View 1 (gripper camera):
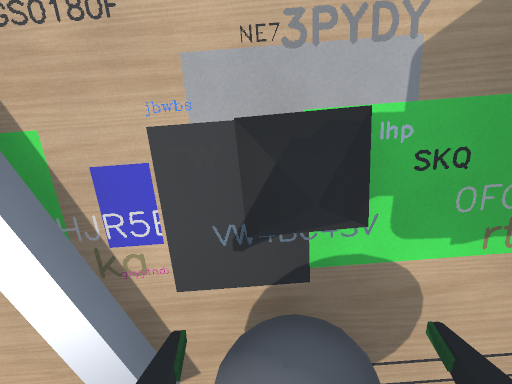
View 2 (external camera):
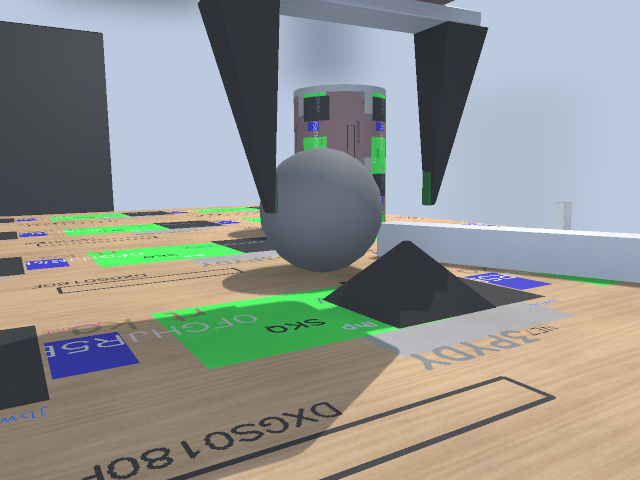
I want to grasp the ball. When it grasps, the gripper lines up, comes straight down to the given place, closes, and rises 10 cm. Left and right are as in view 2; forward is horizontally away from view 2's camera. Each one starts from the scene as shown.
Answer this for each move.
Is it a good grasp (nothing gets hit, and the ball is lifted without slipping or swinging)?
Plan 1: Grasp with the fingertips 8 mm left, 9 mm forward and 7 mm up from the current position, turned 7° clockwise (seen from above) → No.
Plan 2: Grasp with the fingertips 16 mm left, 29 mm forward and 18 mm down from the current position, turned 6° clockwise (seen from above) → Yes.
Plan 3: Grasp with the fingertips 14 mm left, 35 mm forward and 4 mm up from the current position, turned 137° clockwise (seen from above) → Yes.
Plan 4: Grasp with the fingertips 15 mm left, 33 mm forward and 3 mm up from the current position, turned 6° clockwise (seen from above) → Yes.
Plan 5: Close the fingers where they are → No.
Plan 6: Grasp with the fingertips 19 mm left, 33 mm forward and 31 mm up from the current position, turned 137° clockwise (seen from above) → No.
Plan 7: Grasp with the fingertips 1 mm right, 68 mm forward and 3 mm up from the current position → No.
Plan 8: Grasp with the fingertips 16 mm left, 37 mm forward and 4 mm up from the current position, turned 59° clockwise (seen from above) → Yes.
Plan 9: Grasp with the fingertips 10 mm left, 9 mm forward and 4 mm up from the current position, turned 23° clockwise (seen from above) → No.
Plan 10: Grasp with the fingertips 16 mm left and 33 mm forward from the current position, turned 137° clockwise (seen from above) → Yes.
